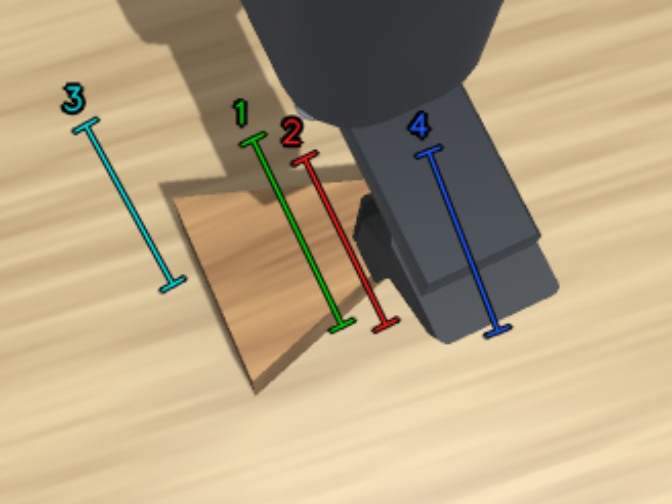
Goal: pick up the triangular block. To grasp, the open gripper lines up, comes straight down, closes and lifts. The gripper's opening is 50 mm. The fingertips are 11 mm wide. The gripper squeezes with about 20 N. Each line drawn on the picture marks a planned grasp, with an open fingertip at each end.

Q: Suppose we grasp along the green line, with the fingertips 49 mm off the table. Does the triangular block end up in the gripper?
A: No.
